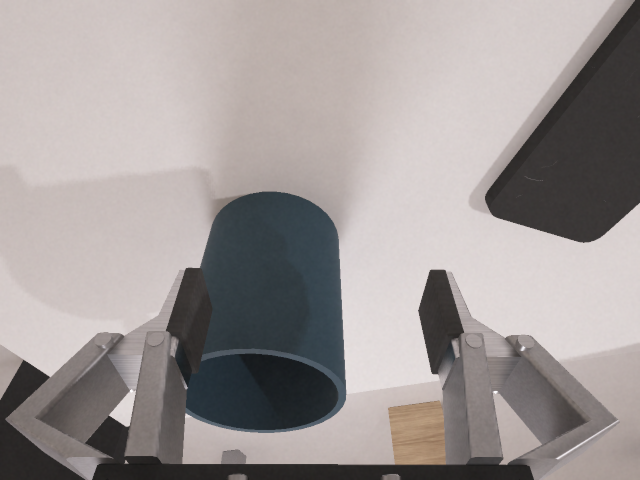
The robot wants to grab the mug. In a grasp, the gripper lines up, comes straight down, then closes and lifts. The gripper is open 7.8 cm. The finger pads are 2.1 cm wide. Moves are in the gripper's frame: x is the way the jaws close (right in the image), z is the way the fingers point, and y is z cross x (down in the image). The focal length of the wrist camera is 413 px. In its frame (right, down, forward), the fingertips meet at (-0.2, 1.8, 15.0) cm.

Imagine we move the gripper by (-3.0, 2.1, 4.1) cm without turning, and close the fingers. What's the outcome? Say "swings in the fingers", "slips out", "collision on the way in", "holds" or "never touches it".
slips out

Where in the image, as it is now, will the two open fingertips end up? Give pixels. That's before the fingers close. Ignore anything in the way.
(167, 249) and (334, 250)

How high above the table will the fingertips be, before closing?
4.8 cm

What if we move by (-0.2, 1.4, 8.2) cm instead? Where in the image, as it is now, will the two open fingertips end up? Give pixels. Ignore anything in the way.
(239, 186) and (386, 188)

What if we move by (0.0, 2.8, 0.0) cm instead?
(219, 333) and (410, 334)
